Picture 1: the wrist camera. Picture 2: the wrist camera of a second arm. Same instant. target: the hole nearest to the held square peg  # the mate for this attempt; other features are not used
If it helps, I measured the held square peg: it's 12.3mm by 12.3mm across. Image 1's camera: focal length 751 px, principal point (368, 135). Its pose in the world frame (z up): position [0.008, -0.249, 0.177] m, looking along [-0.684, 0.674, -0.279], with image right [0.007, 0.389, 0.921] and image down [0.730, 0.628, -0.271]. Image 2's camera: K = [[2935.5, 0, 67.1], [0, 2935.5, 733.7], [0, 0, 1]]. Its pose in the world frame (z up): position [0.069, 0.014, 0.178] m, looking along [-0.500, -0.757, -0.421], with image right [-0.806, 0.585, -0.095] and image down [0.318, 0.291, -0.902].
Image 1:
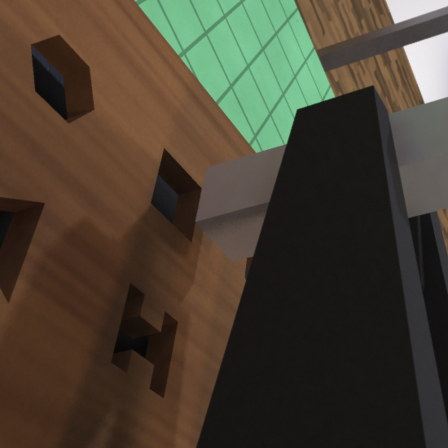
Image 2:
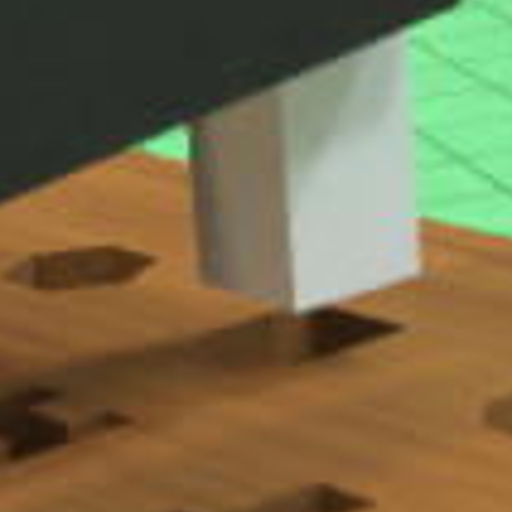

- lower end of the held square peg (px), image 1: (219, 214)
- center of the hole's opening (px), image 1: (177, 195)
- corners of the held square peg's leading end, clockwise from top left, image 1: (207, 167), (241, 207), (232, 261), (195, 221)
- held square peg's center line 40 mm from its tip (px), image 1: (432, 156)
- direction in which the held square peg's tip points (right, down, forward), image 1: [-0.92, 0.26, 0.29]
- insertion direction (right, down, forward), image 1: [-0.92, 0.27, 0.28]
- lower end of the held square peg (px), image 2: (309, 278)
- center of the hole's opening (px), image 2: (300, 332)
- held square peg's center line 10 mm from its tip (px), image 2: (300, 153)
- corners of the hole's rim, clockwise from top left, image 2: (193, 337), (309, 300), (409, 328), (291, 367)
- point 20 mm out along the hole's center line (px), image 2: (284, 88)
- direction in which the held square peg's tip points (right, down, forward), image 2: [0.10, 0.90, 0.43]
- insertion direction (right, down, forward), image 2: [0.10, 0.90, 0.42]
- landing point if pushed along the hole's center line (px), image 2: (313, 352)
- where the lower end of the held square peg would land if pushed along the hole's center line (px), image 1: (190, 222)

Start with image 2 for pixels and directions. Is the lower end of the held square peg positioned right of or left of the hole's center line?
right

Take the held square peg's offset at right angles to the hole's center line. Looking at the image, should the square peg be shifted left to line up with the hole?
Yes

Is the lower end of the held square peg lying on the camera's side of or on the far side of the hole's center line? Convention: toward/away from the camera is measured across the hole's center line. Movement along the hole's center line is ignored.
camera's side

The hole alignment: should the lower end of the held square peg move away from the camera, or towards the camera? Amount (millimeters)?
away, 5 mm

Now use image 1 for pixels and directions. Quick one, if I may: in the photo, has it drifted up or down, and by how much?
Down, 5 mm

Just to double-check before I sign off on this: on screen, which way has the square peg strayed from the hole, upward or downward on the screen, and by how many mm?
Downward, 5 mm
